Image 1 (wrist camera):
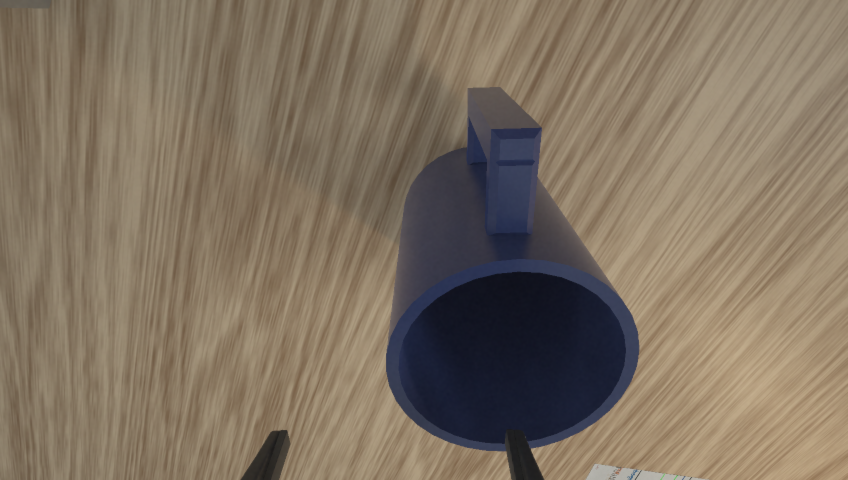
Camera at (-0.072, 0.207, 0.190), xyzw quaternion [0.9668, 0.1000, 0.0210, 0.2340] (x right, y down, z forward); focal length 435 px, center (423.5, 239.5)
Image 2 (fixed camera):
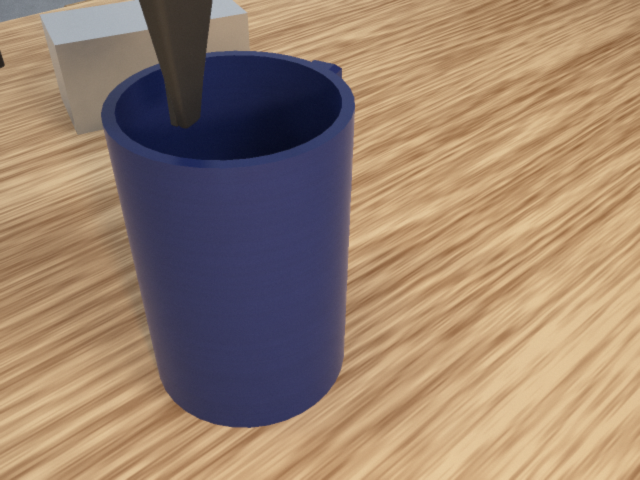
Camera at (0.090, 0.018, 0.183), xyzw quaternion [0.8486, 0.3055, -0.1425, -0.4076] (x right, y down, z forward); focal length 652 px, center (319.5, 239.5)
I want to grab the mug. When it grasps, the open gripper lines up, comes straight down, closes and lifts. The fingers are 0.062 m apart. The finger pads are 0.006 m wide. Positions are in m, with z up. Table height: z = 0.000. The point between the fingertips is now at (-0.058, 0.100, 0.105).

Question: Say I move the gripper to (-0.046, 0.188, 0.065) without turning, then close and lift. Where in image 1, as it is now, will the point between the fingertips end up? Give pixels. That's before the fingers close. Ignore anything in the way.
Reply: (502, 112)

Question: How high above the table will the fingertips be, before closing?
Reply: 0.065 m

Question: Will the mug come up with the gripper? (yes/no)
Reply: yes

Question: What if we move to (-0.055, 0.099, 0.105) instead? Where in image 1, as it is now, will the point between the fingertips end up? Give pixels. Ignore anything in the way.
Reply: (407, 441)

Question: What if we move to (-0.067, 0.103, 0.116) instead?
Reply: (363, 459)
